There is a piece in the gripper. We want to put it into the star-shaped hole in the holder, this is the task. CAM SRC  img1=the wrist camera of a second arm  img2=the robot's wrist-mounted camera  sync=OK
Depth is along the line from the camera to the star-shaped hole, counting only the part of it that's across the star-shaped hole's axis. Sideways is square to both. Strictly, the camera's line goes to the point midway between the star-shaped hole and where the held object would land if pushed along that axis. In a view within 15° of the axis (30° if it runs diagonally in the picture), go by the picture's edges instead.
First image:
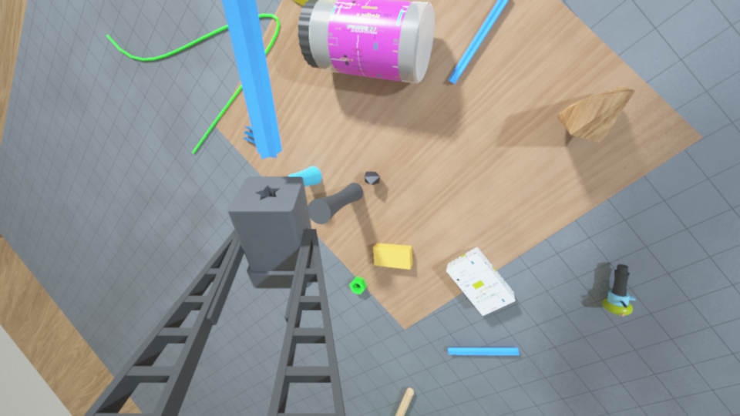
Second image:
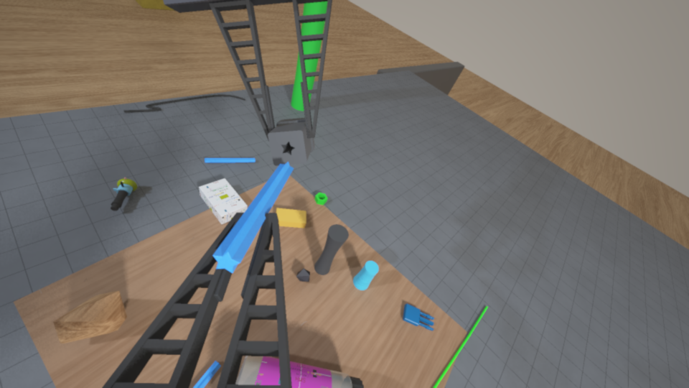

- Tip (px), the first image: [269, 154]
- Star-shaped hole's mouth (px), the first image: [267, 192]
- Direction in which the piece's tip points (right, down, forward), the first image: [-0.03, 0.78, 0.62]
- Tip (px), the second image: [286, 167]
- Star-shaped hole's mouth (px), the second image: [287, 148]
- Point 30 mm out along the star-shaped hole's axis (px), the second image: [276, 164]
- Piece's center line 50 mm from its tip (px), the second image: [260, 209]
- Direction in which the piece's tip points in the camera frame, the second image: [0.02, -0.42, 0.91]
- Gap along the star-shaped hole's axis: 10 mm
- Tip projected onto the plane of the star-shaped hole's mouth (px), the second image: [289, 162]
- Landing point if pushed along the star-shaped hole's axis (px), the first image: [275, 178]
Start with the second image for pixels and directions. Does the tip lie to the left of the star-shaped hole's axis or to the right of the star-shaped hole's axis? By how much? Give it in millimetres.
Right, 5 mm
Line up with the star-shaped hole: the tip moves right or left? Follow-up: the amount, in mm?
Left, 5 mm
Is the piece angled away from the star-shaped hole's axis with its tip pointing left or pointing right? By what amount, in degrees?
Right, 1.4°
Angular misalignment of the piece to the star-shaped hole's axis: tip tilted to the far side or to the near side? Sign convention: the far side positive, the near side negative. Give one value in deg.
-1.2
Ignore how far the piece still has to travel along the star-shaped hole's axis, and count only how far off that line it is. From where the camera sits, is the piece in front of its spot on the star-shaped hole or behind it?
behind
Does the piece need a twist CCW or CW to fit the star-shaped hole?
It needs a 5.4° twist CCW.
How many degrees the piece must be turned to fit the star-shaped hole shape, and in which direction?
5.4° counterclockwise
